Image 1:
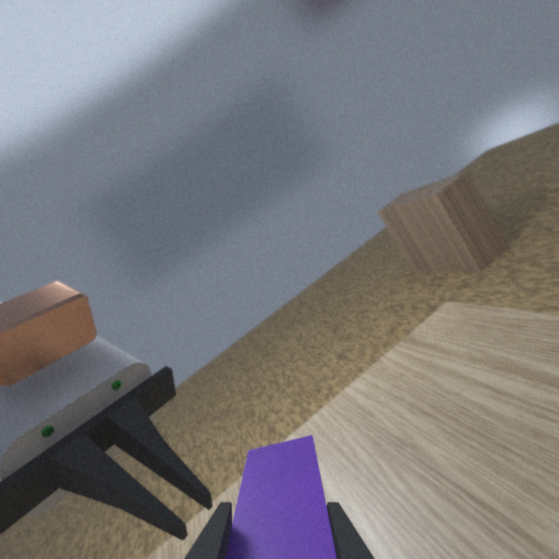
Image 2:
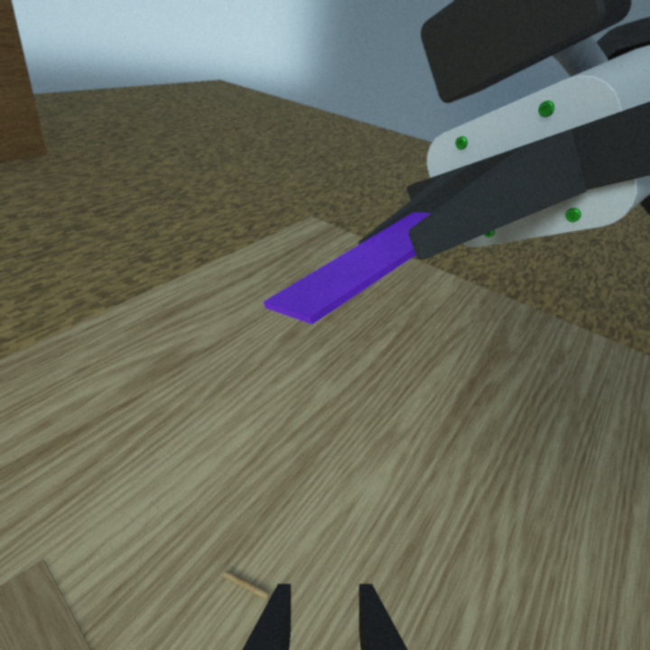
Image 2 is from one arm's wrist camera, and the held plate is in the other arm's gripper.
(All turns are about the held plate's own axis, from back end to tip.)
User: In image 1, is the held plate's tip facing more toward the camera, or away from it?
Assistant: Away

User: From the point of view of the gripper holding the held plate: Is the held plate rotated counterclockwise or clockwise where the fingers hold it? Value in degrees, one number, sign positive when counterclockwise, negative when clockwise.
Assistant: 14

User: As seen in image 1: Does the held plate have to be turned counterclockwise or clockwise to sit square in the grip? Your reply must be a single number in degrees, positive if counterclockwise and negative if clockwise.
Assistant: -14

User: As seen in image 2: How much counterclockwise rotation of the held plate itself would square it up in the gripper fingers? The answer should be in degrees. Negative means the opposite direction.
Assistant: 14
